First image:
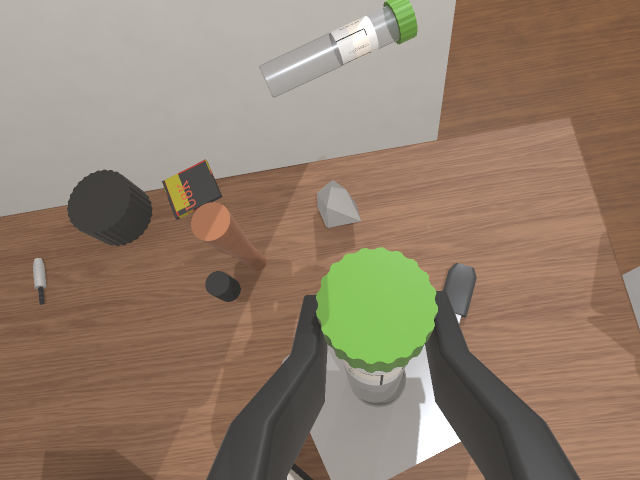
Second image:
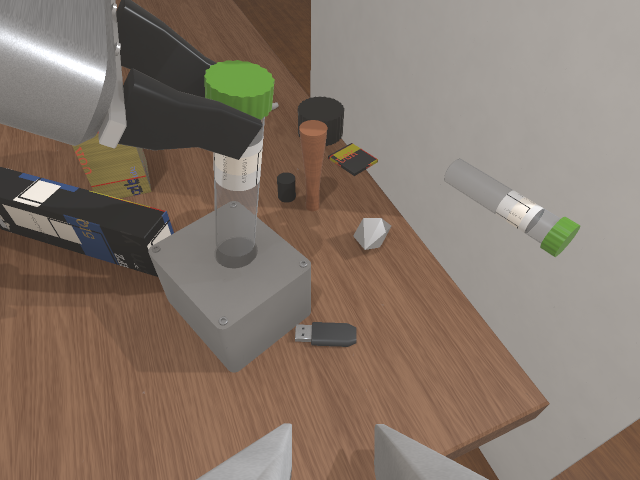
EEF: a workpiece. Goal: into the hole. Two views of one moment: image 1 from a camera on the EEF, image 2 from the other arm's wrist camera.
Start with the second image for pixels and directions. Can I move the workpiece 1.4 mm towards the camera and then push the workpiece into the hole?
No. Swing the workpiece's rear end 8° left and 4° away from the camera, pivoting on its tip. Then make that move, and guide it straight in.
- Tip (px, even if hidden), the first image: (373, 375)
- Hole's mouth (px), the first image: (377, 377)
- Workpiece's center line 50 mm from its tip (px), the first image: (374, 356)
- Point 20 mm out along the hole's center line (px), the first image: (375, 376)
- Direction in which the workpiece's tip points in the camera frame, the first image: [0.10, 0.43, 0.90]
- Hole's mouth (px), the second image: (236, 251)
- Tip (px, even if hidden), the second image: (235, 242)
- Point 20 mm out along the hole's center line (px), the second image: (232, 232)
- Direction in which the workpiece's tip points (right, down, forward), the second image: [-0.16, 0.65, 0.75]
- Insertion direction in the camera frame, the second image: [-0.02, 0.67, 0.74]
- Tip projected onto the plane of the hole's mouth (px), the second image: (236, 250)
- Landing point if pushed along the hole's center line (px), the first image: (374, 375)
